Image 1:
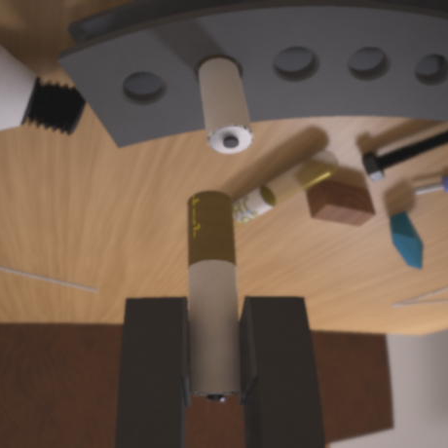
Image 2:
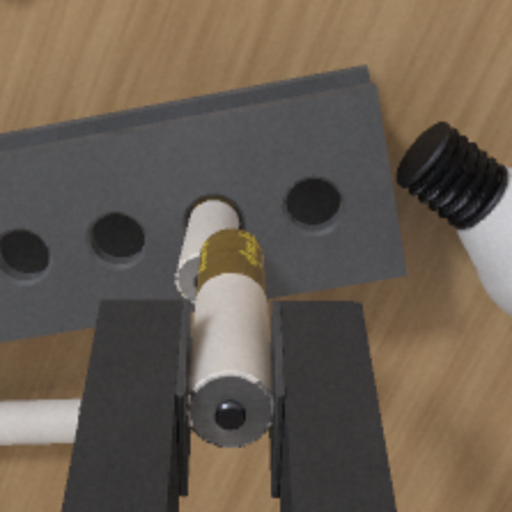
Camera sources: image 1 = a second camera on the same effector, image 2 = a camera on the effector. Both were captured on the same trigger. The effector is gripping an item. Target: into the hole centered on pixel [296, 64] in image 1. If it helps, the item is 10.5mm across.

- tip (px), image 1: (209, 201)
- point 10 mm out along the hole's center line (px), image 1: (305, 86)
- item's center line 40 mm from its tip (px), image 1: (215, 374)
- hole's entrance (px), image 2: (116, 240)
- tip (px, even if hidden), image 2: (231, 256)
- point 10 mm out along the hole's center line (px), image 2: (108, 260)
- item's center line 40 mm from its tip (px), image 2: (230, 392)
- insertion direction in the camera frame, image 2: [0.04, -0.30, 0.95]
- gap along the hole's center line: 38 mm
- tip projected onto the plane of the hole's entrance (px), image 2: (240, 180)
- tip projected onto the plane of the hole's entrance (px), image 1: (198, 97)

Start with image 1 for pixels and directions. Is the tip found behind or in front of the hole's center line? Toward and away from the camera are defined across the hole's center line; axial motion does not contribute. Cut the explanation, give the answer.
behind

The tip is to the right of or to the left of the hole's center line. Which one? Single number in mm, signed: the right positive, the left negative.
-29

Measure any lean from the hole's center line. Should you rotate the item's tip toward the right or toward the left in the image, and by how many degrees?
Toward the left, 2°

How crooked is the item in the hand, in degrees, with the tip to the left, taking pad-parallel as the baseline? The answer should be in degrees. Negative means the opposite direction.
0

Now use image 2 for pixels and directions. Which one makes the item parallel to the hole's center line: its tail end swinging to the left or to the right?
left

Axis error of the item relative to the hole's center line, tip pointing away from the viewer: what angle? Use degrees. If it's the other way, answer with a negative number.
1
